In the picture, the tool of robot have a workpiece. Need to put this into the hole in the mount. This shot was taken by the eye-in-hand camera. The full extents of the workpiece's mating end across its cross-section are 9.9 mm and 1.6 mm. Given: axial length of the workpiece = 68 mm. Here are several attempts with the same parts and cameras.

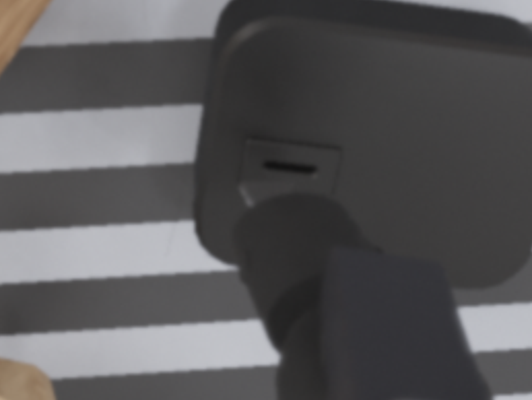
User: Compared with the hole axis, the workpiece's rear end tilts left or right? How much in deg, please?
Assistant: right, 11°
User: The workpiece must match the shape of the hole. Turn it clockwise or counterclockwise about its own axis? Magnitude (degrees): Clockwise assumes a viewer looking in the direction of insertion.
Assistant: 0°
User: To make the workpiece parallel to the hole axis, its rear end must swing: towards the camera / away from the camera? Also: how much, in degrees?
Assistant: away, 2°
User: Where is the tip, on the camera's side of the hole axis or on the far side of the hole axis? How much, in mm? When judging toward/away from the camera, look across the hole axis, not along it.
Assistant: camera's side, 1.5 mm

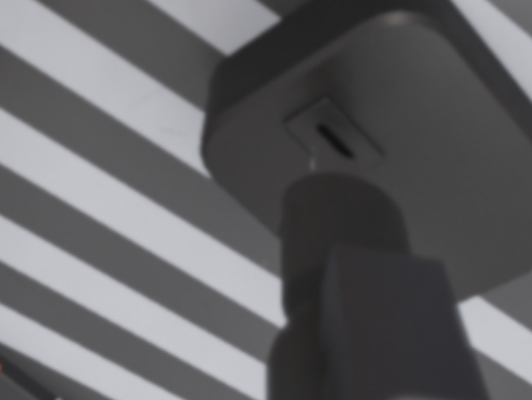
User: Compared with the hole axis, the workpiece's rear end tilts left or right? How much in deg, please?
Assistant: right, 1°
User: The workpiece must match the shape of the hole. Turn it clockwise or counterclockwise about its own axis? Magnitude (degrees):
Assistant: clockwise, 23°
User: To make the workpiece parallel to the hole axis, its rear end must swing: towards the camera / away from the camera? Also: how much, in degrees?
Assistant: away, 8°
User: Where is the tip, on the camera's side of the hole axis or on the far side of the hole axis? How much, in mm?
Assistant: 0.0 mm
